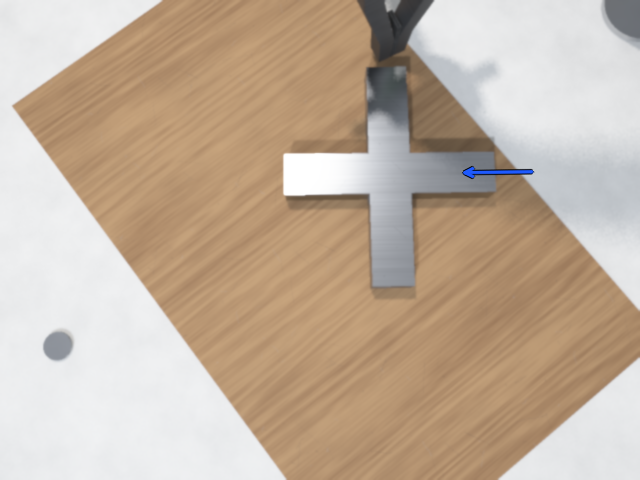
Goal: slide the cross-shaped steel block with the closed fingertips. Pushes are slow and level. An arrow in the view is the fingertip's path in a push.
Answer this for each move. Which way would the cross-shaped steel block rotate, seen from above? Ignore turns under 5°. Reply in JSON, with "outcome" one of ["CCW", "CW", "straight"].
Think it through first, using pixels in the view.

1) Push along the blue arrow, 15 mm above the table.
Center of mass: (388, 176)
Path: (531, 171) to (464, 172)
Looking along the push, its line passes 1 mm right of the center of mass.
That leaves almost no lever to turn it.
Answer: {"outcome": "straight"}
